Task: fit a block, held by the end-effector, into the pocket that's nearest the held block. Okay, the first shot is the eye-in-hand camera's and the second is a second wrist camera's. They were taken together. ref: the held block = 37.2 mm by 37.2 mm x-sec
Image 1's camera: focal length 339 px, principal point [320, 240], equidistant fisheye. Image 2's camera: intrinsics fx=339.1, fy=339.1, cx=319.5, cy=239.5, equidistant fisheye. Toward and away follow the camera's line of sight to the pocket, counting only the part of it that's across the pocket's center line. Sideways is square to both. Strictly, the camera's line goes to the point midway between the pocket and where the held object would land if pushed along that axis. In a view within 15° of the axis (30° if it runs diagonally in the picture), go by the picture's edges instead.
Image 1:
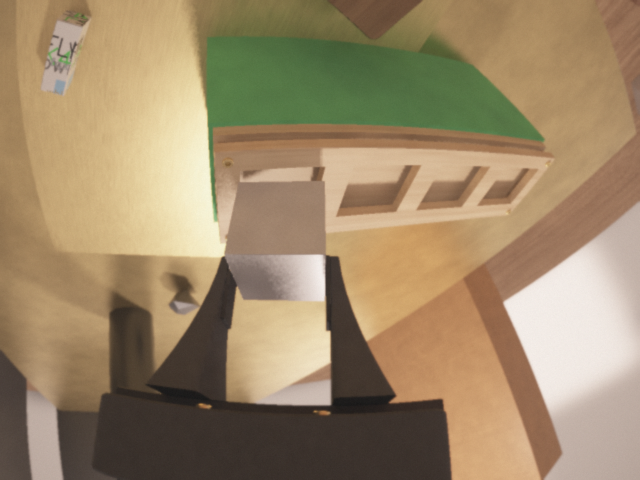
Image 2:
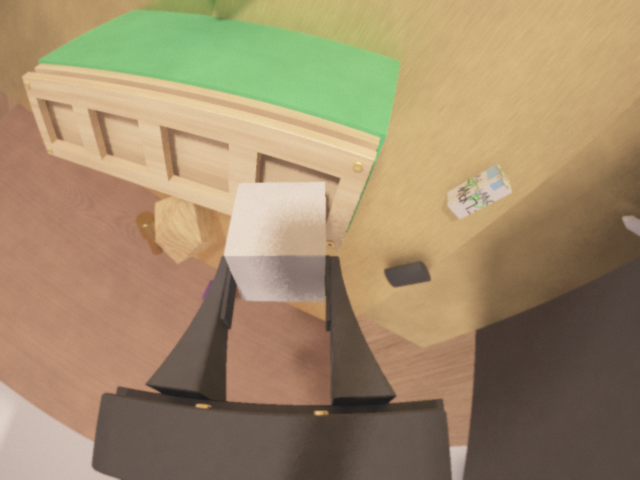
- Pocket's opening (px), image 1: [279, 197]
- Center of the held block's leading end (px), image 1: [284, 209]
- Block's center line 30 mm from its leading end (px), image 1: [280, 264]
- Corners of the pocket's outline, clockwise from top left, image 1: [240, 171], [325, 166], [311, 219], [239, 225]
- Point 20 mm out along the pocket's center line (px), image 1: [287, 230]
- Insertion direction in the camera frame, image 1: [-0.25, -0.81, 0.52]
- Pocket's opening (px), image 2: [292, 195]
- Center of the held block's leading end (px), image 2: [284, 210]
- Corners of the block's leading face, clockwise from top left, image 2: [239, 182], [325, 181], [324, 234], [252, 234]
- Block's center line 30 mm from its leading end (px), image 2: [280, 265]
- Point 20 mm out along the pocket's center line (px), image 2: [278, 224]
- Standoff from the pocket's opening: 9.4 mm
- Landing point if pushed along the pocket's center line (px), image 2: [291, 197]
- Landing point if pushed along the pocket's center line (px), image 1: [280, 194]

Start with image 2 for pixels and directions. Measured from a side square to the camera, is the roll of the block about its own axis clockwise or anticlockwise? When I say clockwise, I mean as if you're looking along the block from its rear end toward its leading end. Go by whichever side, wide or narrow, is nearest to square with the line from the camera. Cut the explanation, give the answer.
Anticlockwise

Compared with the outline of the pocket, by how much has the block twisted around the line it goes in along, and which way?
Anticlockwise, 11°.

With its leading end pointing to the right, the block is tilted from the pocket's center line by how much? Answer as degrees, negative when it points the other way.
-15

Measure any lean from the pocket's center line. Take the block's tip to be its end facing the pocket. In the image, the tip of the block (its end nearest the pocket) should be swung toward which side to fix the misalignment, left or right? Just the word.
right

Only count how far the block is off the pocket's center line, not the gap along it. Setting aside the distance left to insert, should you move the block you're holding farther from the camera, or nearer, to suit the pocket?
Nearer
